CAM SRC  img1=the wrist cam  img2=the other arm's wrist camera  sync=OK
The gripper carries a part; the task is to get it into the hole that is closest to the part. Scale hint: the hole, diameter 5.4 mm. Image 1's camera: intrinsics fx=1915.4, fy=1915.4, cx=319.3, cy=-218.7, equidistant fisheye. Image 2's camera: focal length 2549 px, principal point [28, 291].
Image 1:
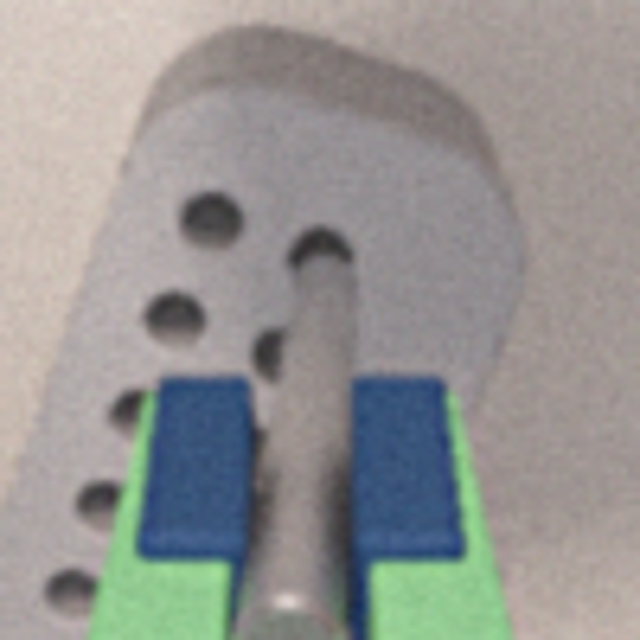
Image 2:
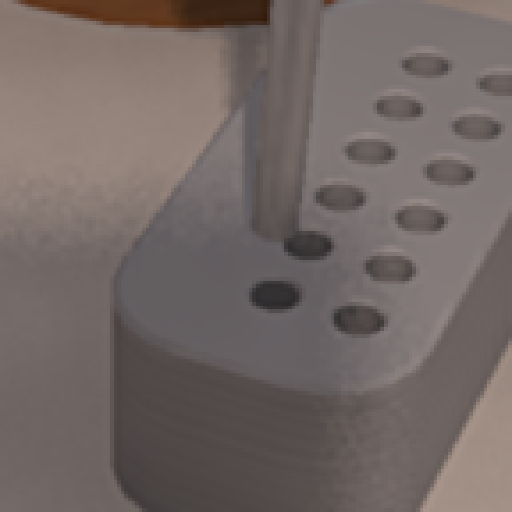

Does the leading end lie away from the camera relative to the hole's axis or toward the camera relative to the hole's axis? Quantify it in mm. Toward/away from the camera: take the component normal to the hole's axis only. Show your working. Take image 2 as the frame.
Image 2: leading end at [274, 228], hole at [274, 292]
Image 1: leading end at [325, 284], hole at [319, 259]
Let g be the gap along the axis, d the offset away from image 2's camera, and s the offset to the right in image 2
s ≈ -0.4 mm
In image 2 it looks 6.8 mm out along the axis: 0.77 g + 0.64 d = 6.8
In image 1 it looks 2.0 mm out along the axis: 0.32 g + 0.95 d - 0.02 s = 2.0
Solving: g = 9.8 mm, d = -1.2 mm
So: toward, 1.2 mm
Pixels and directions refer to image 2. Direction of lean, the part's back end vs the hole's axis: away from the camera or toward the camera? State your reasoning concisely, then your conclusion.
If it were straight, the part would be seen about 52° from end-on
It's seen about 46° from end-on
Its back end leans 52 - 46 = 6° toward the camera, so its leading end points away from the camera
So: toward
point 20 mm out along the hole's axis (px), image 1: [323, 344]
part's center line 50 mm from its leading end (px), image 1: [303, 497]
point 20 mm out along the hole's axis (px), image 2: [282, 143]
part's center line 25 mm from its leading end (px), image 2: [292, 46]
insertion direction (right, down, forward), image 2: [0.02, 0.77, 0.64]
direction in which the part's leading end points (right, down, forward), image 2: [0.00, 0.70, 0.71]
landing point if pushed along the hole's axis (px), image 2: [271, 299]
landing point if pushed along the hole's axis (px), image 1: [324, 246]
